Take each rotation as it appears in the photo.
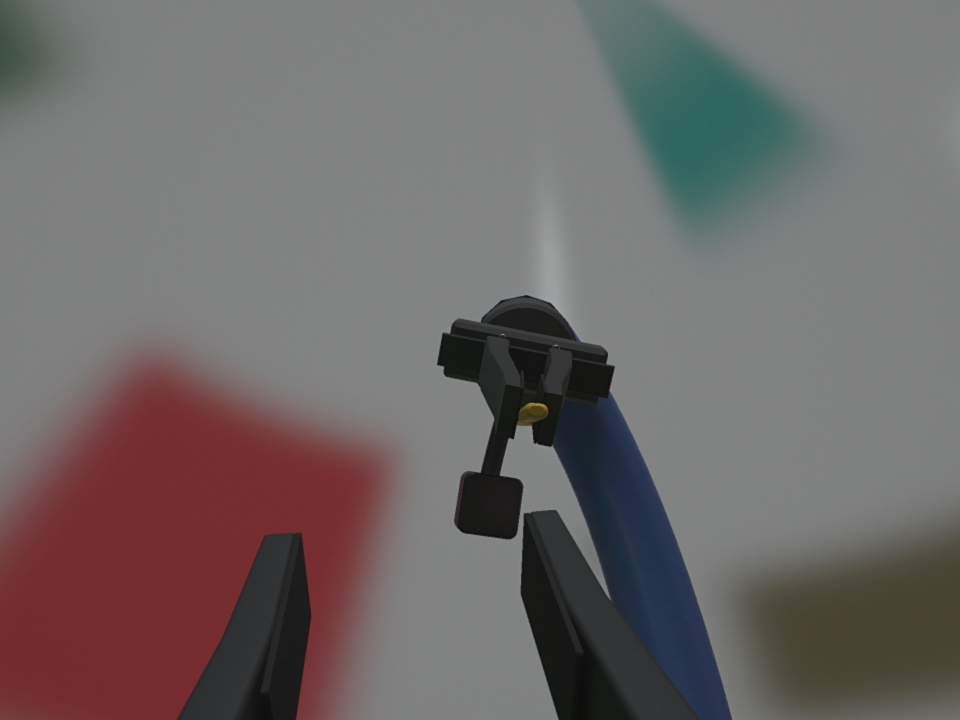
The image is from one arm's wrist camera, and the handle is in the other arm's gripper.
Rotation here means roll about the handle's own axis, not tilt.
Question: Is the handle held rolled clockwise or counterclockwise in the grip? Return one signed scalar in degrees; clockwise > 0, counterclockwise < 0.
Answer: -6
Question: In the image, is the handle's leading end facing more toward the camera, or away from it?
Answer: toward
